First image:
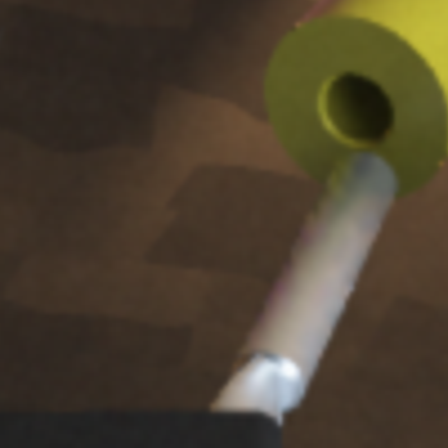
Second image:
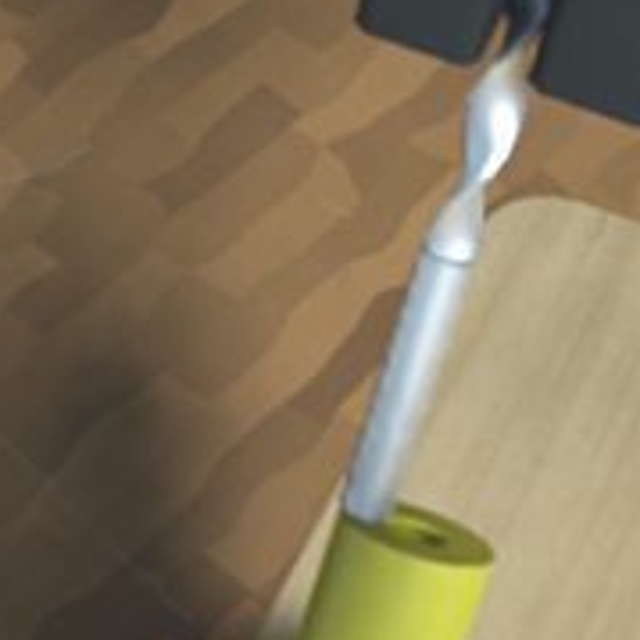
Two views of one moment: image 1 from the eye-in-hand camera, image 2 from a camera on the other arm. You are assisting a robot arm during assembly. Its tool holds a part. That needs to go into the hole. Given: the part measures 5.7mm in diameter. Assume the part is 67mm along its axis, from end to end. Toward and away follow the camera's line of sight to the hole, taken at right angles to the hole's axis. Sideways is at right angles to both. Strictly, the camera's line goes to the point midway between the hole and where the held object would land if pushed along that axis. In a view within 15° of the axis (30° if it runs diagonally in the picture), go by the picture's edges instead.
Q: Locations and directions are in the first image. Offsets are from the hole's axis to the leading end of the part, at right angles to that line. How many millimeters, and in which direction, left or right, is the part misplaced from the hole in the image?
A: 4.3 mm, right
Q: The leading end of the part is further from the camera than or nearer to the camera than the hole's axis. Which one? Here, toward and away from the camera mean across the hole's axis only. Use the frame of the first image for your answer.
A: further
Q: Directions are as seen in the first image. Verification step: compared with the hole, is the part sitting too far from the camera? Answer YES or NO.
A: YES
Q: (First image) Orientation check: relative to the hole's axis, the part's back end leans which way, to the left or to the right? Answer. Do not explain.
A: right
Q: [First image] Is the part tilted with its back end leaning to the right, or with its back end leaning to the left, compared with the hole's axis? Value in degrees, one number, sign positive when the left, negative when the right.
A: -8
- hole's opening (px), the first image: (356, 110)
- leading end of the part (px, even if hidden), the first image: (365, 178)
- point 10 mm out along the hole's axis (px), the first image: (306, 167)
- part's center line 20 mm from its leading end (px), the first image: (301, 310)
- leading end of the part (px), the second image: (364, 511)
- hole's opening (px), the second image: (417, 531)
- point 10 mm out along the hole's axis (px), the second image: (448, 444)
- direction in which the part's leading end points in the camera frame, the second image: [-0.30, 0.88, 0.36]
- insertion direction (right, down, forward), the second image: [-0.32, 0.92, 0.21]
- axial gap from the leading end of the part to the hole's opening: 0.5 mm
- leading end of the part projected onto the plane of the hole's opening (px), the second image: (362, 516)
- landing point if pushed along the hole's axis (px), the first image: (368, 175)
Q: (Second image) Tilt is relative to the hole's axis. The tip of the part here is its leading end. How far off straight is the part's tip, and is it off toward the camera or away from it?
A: 9°, away from the camera
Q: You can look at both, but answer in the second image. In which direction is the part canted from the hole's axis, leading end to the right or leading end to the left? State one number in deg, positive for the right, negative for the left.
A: 1
